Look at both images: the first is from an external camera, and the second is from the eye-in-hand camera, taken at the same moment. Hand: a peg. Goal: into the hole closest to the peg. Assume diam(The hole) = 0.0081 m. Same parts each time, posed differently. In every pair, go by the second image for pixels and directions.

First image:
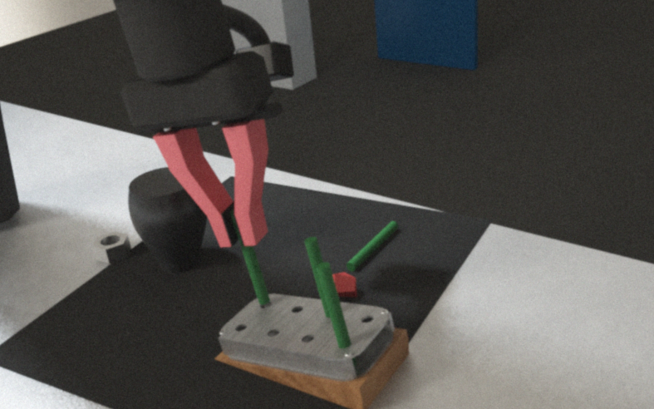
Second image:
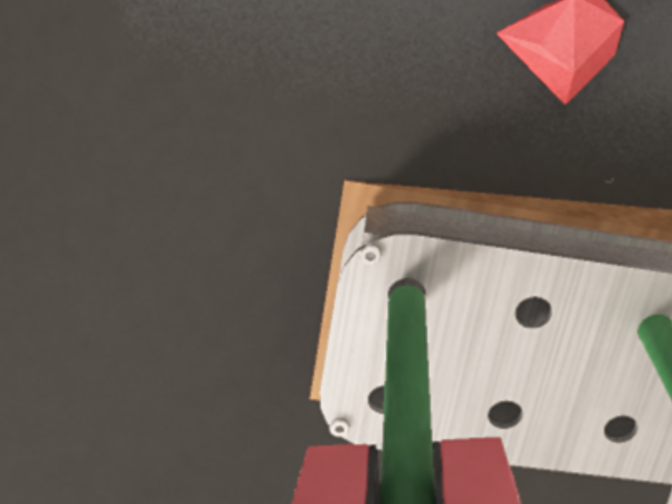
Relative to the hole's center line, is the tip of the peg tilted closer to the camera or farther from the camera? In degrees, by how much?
0 degrees

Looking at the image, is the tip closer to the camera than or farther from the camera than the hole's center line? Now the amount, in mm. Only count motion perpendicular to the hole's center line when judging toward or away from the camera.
0.0 mm

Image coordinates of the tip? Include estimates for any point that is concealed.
[406, 302]

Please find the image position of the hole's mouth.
[406, 294]

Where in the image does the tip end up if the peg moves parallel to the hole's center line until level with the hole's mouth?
[406, 294]

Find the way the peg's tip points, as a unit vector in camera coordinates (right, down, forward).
[-0.04, -0.36, 0.93]

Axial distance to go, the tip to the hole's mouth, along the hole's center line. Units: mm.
2.7 mm

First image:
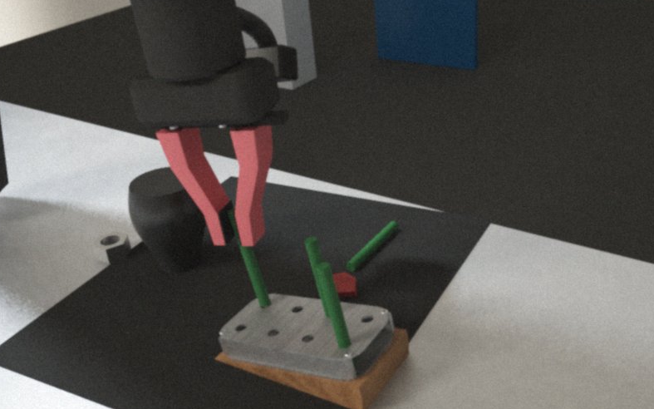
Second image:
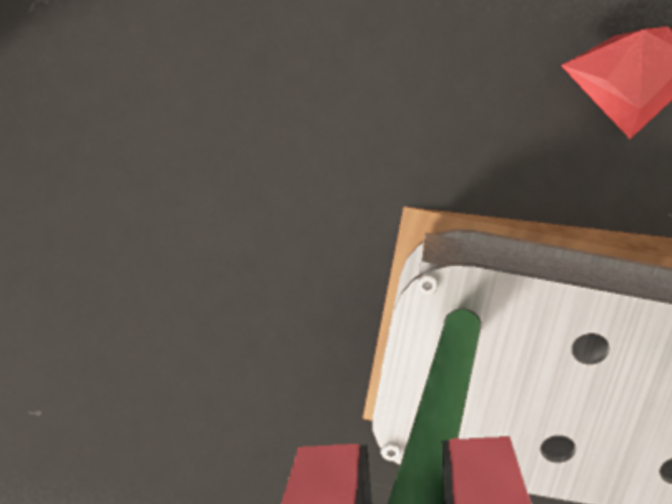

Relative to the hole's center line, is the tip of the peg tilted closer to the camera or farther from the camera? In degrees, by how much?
farther, 7 degrees

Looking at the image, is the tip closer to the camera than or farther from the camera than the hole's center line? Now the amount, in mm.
closer, 0.1 mm

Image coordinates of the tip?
[462, 326]

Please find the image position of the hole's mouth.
[462, 325]

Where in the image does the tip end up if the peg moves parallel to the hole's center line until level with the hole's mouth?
[462, 324]

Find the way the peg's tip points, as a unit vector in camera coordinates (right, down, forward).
[0.15, -0.25, 0.96]

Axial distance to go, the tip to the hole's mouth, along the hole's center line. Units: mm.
0.8 mm

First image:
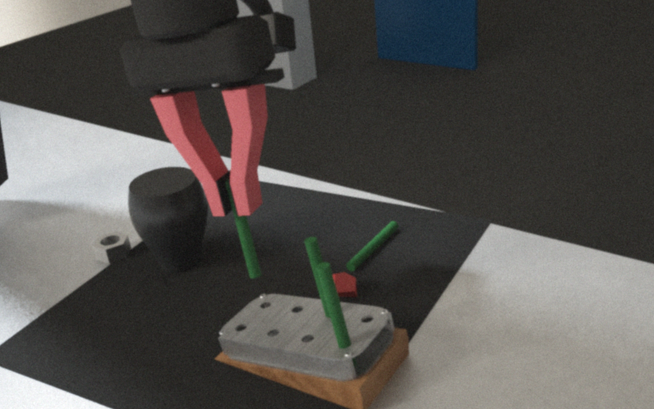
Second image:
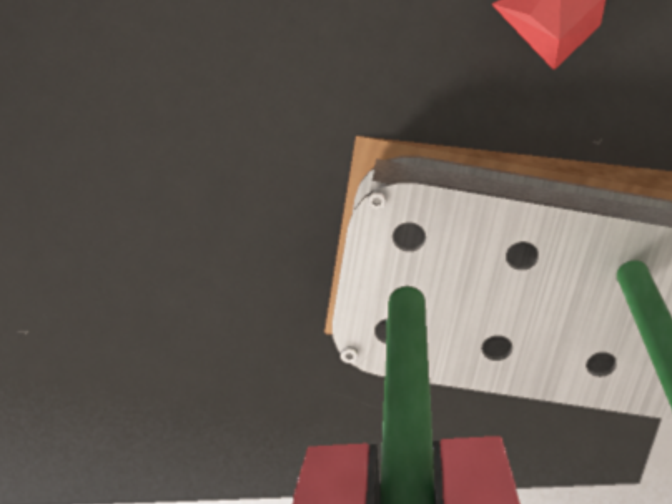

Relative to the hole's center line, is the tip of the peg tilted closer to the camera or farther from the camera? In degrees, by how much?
farther, 2 degrees

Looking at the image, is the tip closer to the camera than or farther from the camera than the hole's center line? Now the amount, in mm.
farther, 1.4 mm

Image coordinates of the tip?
[406, 302]

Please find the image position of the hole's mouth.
[409, 237]

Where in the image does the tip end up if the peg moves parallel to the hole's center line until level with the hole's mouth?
[410, 242]

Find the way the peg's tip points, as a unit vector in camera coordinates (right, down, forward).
[-0.04, -0.36, 0.93]

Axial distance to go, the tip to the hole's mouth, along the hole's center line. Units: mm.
24.3 mm
